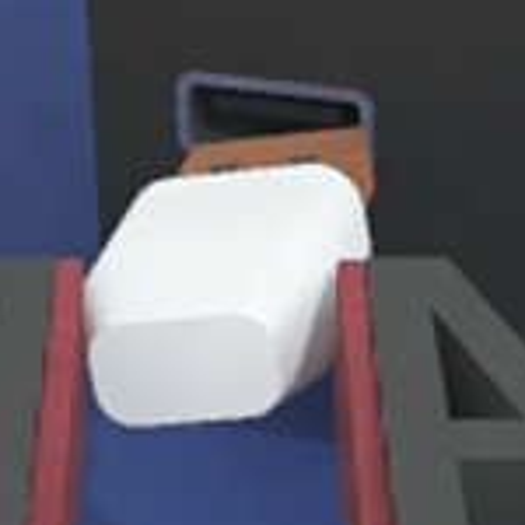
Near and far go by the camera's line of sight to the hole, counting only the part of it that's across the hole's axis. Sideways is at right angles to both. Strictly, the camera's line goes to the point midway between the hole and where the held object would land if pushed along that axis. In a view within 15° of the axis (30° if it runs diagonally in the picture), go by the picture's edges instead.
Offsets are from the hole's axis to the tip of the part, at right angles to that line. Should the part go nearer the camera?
No
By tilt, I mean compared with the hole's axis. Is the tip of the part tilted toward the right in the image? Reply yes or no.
no
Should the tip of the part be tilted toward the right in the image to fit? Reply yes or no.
yes
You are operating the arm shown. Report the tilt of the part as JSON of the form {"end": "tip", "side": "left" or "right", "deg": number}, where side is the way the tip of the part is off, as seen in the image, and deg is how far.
{"end": "tip", "side": "left", "deg": 1.7}
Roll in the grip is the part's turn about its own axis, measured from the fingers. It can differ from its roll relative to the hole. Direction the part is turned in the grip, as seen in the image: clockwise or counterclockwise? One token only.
counterclockwise
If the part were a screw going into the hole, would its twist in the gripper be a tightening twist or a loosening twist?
It would be a loosening twist of 10.9 degrees.
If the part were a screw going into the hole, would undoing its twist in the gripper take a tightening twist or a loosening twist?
It would take a tightening twist of 10.9 degrees.
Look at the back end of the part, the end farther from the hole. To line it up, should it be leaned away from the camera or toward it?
Away
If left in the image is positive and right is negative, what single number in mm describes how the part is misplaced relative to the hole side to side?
-2.1 mm
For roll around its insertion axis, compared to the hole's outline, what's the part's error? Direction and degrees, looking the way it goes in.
Counterclockwise 10.9°
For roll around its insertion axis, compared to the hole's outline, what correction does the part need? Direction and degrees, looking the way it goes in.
Clockwise 10.9°
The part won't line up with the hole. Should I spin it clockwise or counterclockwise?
Spin it 10.9° clockwise.
